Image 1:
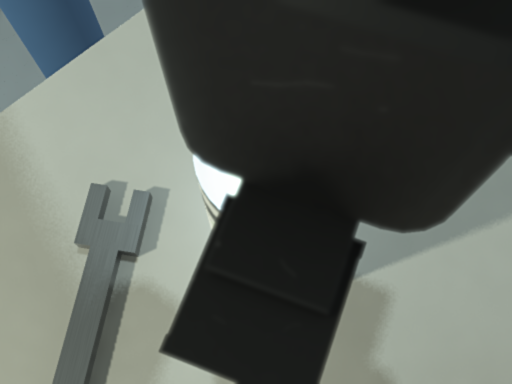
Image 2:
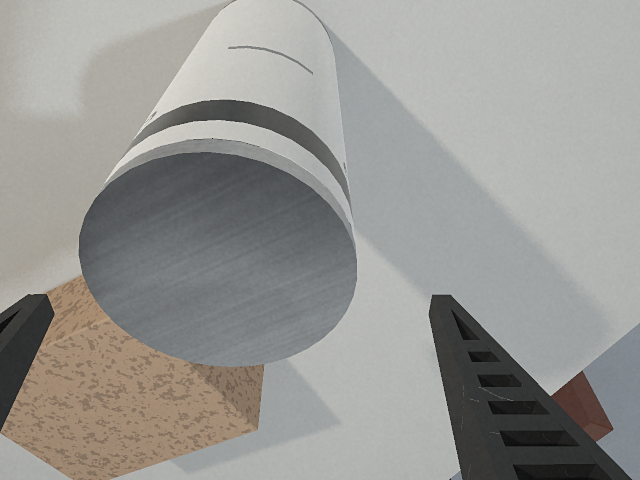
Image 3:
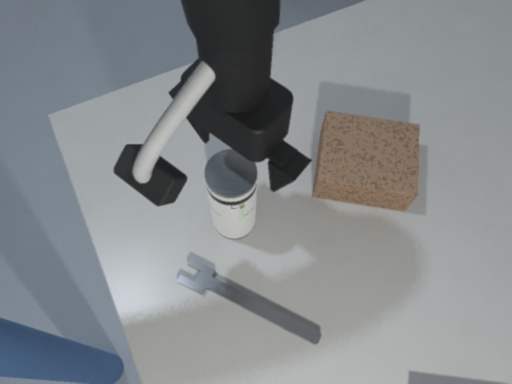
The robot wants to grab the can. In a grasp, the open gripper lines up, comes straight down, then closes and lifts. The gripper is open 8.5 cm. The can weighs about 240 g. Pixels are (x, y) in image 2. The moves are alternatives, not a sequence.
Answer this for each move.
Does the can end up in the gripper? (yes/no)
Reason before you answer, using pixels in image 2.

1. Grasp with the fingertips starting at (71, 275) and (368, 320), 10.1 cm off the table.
Way in: clear.
Between the pads: nothing. They close 0.7 cm to the side of it.
Answer: no

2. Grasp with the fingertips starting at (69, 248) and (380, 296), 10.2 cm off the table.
Way in: clear.
The fingers overlap it by 3.2 cm from their tips.
They meet a corner or a slope.
That's too steep for friction to hold.
Answer: no
